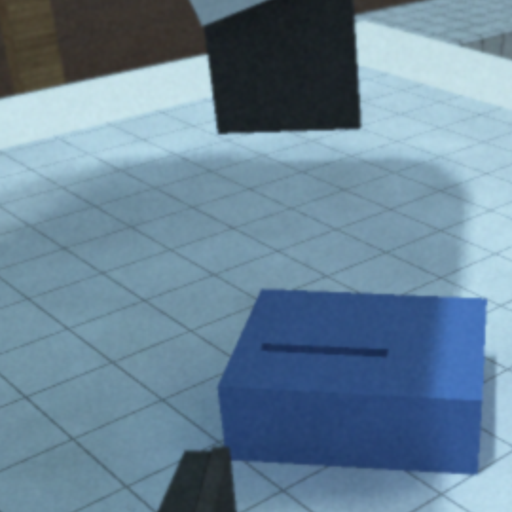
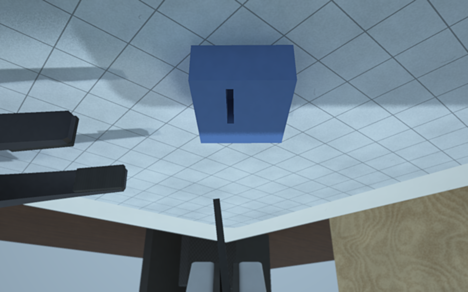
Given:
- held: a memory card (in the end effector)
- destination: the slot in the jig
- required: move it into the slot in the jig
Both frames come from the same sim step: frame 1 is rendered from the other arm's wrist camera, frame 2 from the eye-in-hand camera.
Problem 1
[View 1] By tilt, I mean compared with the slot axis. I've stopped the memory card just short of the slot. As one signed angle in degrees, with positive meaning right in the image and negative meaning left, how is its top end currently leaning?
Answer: -2°
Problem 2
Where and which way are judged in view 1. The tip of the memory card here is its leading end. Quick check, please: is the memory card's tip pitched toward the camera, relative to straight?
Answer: Yes
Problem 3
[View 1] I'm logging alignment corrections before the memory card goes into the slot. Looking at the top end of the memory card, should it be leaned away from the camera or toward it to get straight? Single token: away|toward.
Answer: toward
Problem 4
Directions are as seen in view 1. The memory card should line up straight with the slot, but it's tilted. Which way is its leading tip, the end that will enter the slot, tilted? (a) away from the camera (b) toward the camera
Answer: b
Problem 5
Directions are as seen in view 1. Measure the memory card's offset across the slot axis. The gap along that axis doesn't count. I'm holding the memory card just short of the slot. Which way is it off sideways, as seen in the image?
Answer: Left.
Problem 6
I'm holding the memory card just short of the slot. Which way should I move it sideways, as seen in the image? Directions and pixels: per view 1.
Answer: Right.
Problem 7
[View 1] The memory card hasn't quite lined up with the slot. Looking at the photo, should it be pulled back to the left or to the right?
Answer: It should be pulled back to the right.
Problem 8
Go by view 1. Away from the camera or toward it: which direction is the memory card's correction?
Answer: Away from the camera.
